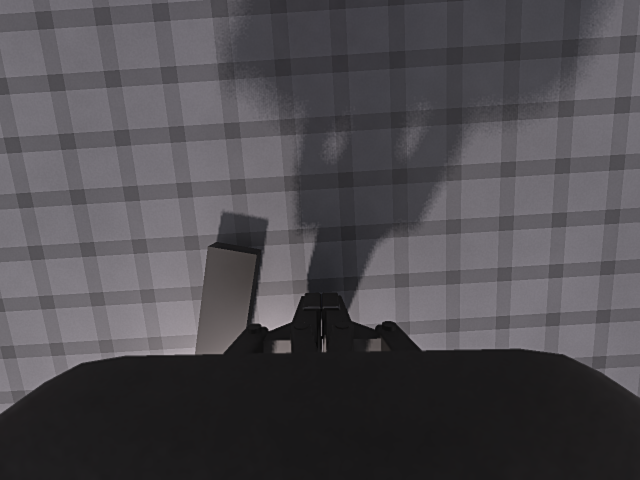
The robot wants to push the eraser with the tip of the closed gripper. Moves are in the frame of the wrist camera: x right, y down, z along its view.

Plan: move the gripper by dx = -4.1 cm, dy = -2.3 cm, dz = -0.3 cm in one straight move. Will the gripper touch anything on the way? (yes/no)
yes
